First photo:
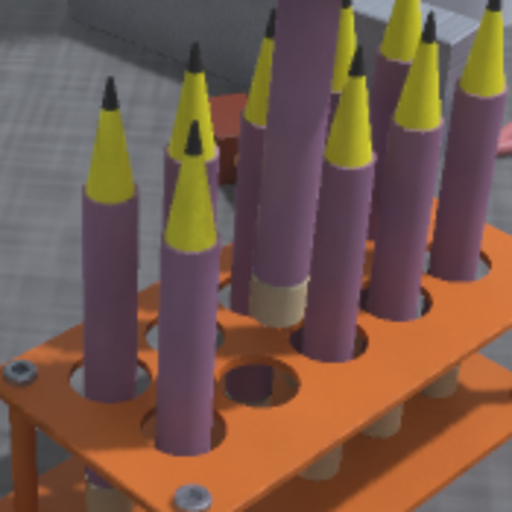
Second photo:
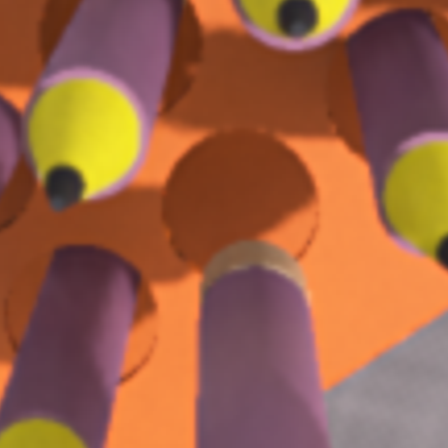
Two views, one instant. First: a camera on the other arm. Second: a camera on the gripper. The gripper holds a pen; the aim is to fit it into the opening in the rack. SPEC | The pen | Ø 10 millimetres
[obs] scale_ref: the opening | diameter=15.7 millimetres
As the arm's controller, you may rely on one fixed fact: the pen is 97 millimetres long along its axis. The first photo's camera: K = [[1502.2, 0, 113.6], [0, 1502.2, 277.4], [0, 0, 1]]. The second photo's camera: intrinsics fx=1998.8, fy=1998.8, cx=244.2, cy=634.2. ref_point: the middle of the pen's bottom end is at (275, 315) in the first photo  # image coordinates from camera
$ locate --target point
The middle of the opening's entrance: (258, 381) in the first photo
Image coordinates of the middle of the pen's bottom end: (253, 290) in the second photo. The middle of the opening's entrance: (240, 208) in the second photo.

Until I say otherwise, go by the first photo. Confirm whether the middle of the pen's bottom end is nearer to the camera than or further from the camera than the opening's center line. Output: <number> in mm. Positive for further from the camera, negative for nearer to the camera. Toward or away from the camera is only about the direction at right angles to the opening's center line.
-3
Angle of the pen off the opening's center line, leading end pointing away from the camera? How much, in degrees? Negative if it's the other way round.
-1
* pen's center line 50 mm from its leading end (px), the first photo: (303, 63)
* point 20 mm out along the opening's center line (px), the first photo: (265, 294)
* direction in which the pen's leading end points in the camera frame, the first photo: [-0.03, 0.82, 0.57]
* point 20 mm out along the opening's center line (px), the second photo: (237, 264)
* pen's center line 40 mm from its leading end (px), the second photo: (262, 443)
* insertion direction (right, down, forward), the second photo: [0.01, -0.44, 0.90]
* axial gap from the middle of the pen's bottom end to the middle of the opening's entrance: 18 mm
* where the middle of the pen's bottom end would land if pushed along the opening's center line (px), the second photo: (254, 239)
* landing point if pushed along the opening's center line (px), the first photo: (269, 391)
